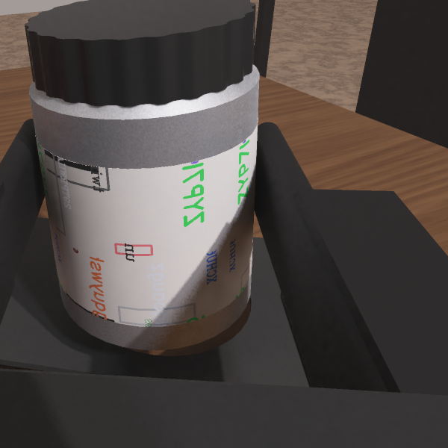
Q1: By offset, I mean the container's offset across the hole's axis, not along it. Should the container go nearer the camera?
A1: No
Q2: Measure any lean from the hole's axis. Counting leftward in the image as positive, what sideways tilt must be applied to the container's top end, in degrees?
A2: -4°
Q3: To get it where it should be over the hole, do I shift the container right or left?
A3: right
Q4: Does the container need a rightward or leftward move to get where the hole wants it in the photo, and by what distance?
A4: Rightward, 2 mm
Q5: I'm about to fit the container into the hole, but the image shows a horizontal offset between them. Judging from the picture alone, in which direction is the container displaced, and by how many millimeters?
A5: Left, 2 mm.
